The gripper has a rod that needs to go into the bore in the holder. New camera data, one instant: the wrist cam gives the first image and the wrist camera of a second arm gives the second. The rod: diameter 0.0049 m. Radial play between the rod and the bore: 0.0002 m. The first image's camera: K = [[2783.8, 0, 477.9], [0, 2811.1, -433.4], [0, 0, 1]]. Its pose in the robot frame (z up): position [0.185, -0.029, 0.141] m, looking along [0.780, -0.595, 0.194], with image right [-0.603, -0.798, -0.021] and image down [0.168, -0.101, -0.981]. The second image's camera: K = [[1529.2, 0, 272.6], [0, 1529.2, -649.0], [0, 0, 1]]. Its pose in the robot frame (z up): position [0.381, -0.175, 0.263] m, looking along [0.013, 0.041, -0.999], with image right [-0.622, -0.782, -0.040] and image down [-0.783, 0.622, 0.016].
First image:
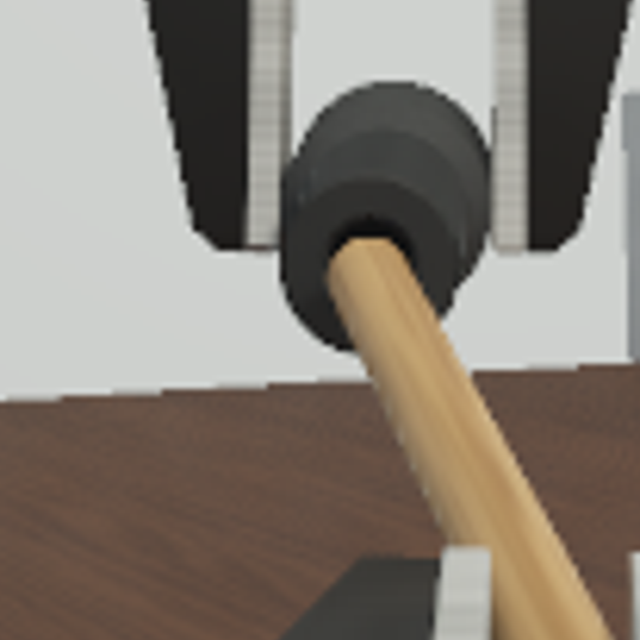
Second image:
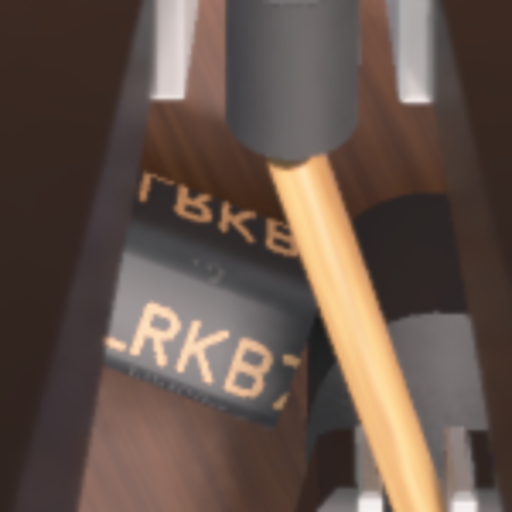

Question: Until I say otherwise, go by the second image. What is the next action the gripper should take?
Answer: Swing the rod's back end 15 degrees left and 9 degrees to the near side, pivoting on its tip. Then slide it straight in.
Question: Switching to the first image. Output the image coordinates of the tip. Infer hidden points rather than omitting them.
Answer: (367, 276)
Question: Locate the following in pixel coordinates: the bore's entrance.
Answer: (369, 265)
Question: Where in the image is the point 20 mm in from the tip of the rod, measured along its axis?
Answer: (439, 419)
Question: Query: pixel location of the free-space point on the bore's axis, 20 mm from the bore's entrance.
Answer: (344, 350)
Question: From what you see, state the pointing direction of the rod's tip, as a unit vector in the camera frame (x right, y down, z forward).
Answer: [-0.23, -0.14, 0.96]
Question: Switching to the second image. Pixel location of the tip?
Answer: (292, 145)
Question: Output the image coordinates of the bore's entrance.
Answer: (291, 116)
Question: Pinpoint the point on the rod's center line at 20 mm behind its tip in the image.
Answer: (349, 307)
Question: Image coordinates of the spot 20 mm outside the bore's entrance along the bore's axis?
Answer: (291, 317)
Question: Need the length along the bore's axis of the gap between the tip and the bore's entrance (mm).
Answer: 2.8 mm
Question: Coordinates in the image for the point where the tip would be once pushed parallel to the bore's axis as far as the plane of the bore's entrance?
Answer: (292, 116)
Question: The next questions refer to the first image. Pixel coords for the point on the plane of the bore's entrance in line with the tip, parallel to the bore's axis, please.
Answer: (370, 265)
